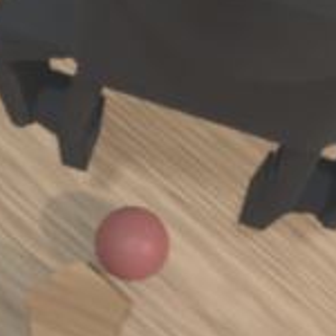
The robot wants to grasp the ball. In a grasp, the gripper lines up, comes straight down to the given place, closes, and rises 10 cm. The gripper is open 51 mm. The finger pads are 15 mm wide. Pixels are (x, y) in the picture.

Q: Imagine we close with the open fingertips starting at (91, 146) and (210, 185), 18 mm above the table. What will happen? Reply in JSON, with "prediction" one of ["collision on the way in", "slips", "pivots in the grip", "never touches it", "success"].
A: {"prediction": "never touches it"}
